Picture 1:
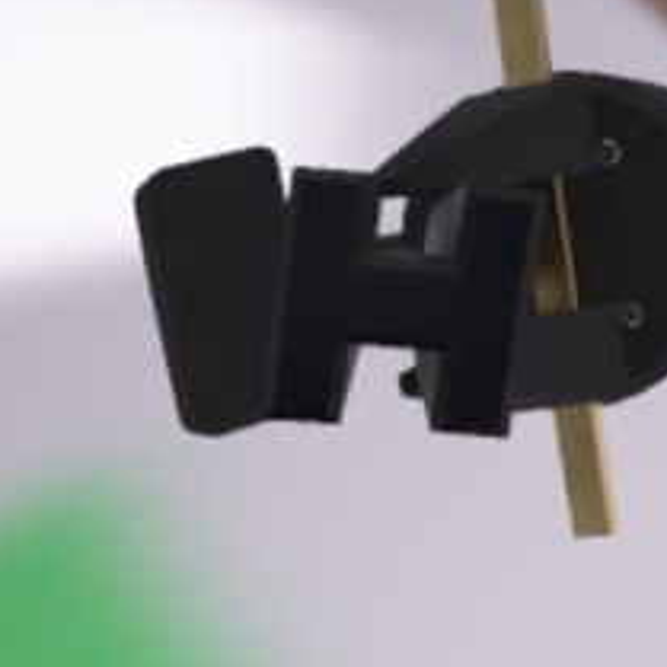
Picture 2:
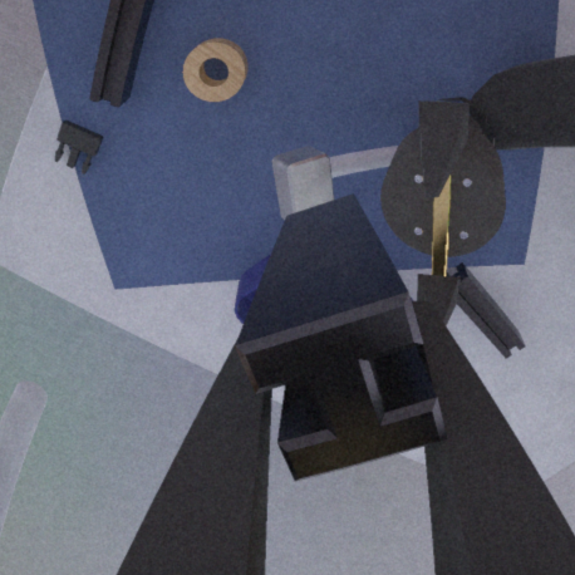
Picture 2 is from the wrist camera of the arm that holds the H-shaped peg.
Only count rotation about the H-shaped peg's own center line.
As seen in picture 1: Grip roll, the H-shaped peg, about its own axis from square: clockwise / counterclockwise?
clockwise

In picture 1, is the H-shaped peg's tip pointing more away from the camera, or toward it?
toward

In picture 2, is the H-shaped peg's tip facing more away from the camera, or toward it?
away

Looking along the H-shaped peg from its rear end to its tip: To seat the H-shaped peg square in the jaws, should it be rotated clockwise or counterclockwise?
clockwise
